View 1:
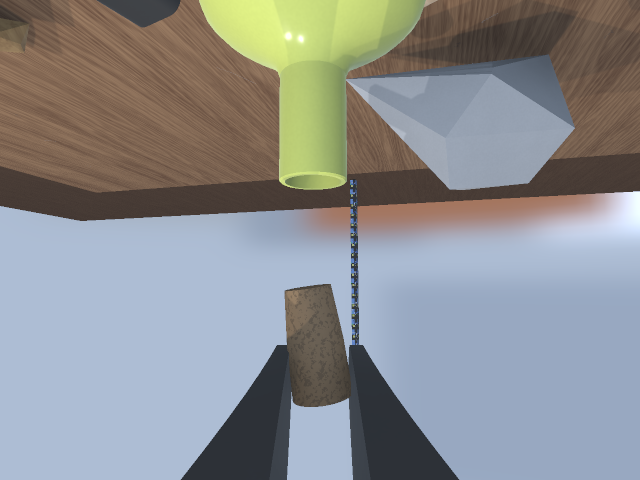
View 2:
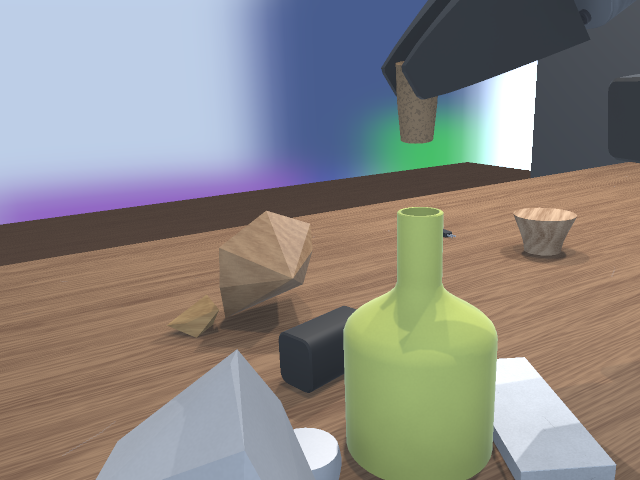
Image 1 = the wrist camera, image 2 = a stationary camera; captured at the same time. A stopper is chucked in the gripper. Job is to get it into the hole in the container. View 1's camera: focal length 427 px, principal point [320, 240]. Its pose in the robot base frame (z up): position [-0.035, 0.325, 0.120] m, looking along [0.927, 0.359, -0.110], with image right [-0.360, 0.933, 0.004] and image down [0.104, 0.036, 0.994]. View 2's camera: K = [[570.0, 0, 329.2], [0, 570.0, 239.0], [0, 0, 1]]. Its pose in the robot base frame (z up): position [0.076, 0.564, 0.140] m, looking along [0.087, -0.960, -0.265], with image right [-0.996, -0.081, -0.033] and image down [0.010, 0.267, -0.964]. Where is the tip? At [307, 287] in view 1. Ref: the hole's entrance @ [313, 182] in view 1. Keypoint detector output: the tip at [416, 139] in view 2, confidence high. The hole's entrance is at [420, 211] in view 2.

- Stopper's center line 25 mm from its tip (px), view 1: [322, 391]
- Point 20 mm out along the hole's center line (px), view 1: [313, 263]
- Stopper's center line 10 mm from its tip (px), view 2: [417, 111]
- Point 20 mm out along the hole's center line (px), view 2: [420, 156]
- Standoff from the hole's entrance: 25.8 mm
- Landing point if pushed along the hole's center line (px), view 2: [416, 211]
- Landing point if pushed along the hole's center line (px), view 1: [307, 183]
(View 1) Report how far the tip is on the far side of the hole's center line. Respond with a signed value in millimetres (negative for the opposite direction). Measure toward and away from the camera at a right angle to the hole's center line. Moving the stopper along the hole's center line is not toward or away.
0.9
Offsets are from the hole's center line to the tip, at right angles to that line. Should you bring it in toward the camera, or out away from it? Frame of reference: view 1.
In toward the camera
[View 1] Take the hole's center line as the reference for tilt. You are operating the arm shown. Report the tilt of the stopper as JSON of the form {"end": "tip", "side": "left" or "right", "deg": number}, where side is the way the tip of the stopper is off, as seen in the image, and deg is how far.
{"end": "tip", "side": "left", "deg": 8}
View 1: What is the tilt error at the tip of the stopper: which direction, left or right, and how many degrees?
Left, 8°
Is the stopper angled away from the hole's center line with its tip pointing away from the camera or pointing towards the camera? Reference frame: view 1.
Towards
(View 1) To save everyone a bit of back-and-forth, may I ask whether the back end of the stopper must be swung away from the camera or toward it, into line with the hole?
Toward
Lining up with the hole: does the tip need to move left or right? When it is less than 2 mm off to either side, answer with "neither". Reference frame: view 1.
neither
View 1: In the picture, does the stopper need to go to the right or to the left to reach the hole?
It needs to go to the right.
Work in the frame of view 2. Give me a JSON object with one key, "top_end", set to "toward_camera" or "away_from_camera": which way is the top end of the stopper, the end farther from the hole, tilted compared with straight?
{"top_end": "toward_camera"}
